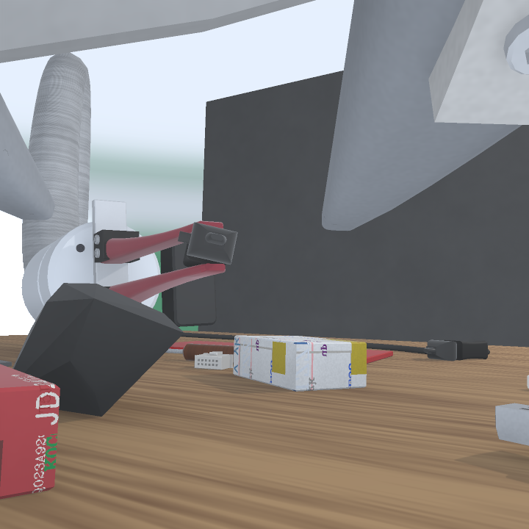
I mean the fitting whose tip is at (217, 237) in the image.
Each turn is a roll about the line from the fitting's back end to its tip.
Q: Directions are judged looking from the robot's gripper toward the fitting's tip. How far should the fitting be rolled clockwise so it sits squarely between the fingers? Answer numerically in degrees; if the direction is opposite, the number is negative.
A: 14
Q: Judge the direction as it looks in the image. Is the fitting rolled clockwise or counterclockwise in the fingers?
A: Clockwise
